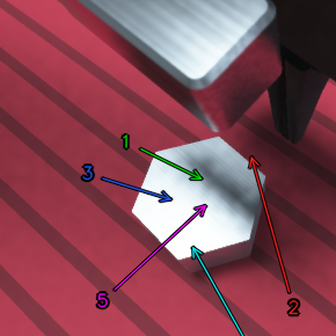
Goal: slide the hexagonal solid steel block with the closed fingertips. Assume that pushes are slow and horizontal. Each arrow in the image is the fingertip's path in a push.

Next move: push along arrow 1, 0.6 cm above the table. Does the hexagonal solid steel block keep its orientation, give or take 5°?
No
